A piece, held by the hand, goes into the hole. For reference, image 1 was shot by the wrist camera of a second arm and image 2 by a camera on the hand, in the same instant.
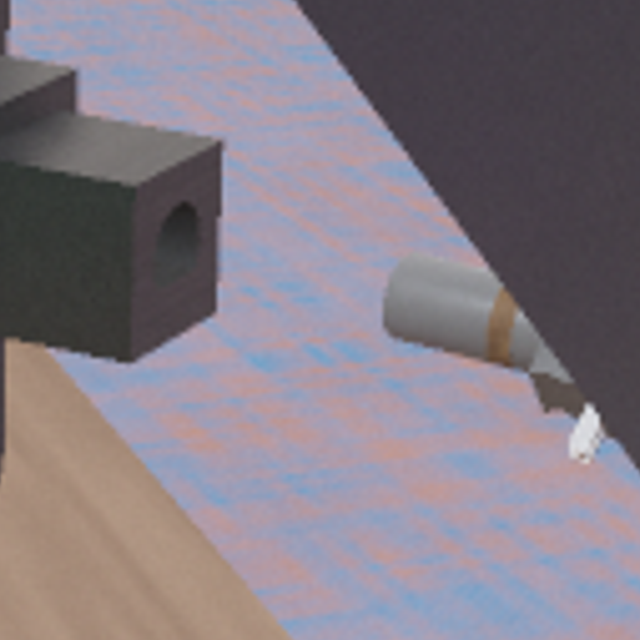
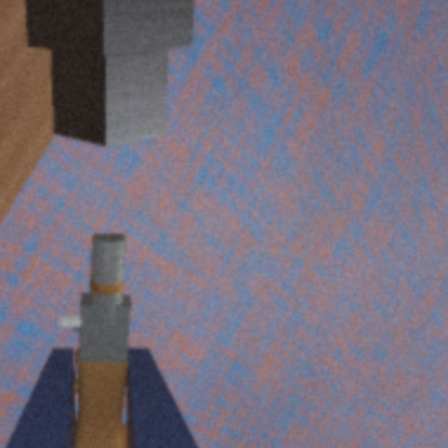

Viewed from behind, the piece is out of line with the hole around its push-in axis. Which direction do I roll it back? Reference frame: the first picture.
Clockwise
